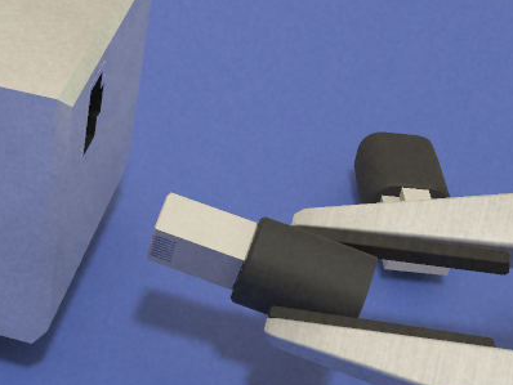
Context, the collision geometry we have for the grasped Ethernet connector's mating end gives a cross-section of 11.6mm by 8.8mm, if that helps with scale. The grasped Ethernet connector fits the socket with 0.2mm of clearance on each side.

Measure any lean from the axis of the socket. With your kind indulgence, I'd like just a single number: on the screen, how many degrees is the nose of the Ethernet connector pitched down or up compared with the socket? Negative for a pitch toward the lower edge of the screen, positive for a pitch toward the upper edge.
+6°
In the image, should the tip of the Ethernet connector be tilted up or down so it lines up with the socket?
down
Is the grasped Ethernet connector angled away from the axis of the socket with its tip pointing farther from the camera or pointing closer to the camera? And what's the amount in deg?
4 degrees closer
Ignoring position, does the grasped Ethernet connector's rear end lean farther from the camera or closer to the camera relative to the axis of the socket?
farther
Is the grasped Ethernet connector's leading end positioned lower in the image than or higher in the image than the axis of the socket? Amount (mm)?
15 mm lower
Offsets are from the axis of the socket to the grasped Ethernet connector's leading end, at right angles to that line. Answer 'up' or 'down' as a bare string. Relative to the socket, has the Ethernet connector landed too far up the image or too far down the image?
down
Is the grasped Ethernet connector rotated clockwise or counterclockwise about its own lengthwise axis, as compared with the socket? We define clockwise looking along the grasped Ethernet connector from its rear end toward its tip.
counterclockwise
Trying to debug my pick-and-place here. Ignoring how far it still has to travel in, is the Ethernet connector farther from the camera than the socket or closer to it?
Farther
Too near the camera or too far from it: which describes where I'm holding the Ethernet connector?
Too far from it.
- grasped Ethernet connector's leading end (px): [156, 226]
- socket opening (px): [92, 114]
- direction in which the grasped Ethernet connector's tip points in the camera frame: [-0.93, -0.34, 0.16]
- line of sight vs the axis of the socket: 80 degrees
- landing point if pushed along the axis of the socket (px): [81, 208]
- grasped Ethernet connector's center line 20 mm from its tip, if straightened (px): [279, 256]
